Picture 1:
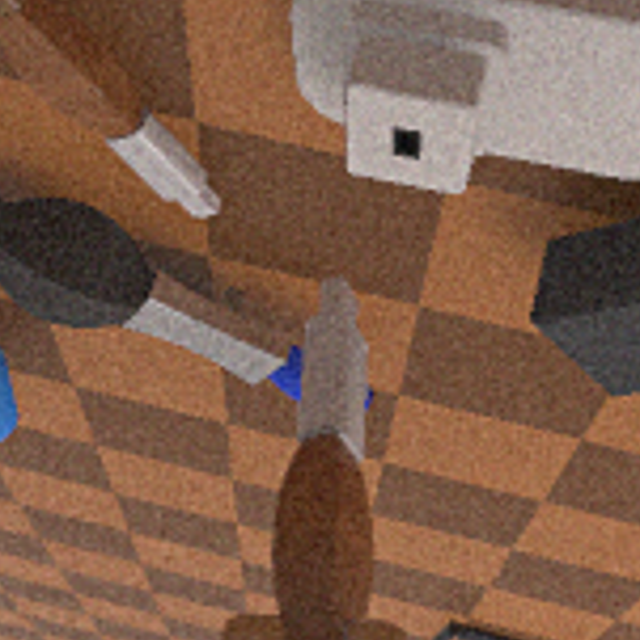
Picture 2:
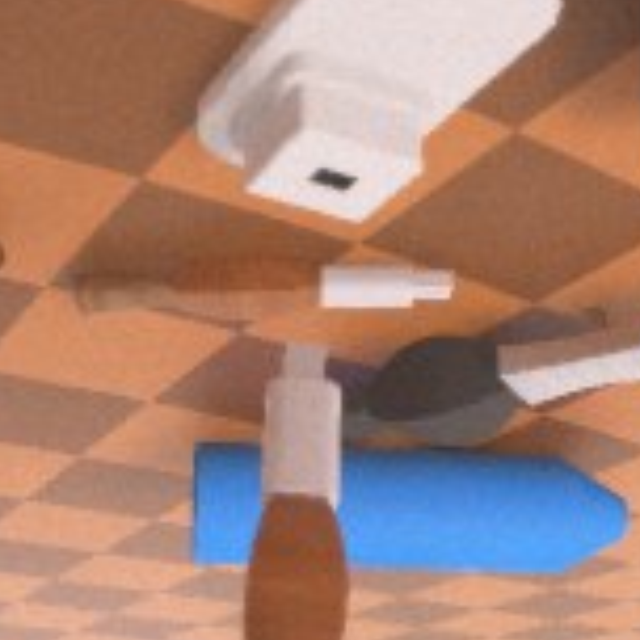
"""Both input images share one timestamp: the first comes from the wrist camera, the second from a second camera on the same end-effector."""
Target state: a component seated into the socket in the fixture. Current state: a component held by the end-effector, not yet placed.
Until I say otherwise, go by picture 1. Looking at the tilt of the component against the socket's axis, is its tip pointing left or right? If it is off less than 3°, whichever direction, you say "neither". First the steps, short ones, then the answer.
Tip at [339, 290]
30 mm back along its center line: [326, 506]
If it were straight, that would be at [274, 517]
The difference has a component of 46.8 px right
At about 9.0 px/mm, that's 46.8 / 9.0 = 5.2 mm
Its back end leans asin(5.2 / 30) = 10° that way, so its tip points left
Answer: left

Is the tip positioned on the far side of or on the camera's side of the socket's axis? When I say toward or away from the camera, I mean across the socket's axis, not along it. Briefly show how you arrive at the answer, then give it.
Picture 1: tip at [339, 290], socket at [406, 143]
Picture 2: tip at [305, 349], socket at [333, 179]
Let g be the gap along the axis, d the offset away from picture 1's camera, and s the offset to the right in picture 1
s ≈ -3.1 mm
In picture 1 it looks 18.1 mm out along the axis: 0.81 g + 0.58 d + 0.01 s = 18.1
In picture 2 it looks -4.1 mm across the axis (right is positive): 0.77 d + 0.63 s = -4.1
Solving: g = 24.4 mm, d = -2.8 mm
Answer: camera's side

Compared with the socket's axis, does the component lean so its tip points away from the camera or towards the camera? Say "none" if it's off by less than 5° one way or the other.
away
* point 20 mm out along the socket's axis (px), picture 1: [369, 277]
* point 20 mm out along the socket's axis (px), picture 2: [337, 314]
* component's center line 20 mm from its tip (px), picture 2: [299, 485]
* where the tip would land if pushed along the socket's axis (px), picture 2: [301, 183]
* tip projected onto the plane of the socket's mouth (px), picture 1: [386, 123]
